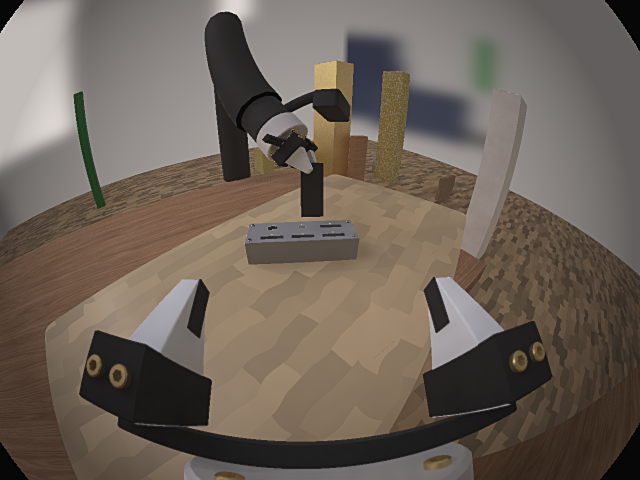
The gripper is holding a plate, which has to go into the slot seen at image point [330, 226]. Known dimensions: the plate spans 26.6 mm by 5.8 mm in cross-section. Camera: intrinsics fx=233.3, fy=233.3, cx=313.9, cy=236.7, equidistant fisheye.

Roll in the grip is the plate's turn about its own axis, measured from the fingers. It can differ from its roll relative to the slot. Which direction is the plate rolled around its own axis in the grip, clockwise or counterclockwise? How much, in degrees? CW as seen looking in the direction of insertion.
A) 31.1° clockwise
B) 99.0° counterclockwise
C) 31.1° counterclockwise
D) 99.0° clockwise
C

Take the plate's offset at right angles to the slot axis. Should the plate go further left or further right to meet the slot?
right

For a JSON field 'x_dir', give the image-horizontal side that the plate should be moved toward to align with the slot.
right

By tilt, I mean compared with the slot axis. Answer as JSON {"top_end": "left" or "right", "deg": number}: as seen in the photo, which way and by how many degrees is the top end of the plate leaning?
{"top_end": "left", "deg": 2.4}

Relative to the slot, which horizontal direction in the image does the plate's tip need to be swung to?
Left

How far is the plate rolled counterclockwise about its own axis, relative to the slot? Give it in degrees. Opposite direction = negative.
2.8

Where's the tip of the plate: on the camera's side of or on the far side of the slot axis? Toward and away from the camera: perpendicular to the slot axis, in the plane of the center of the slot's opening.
Camera's side

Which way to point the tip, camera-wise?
Away from the camera.
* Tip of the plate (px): (312, 216)
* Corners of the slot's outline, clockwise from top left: (319, 225), (340, 224), (341, 226), (320, 227)
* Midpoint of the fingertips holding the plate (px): (313, 172)
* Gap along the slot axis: 17.0 mm
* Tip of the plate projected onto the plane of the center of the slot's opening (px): (311, 228)
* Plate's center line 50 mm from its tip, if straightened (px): (312, 176)
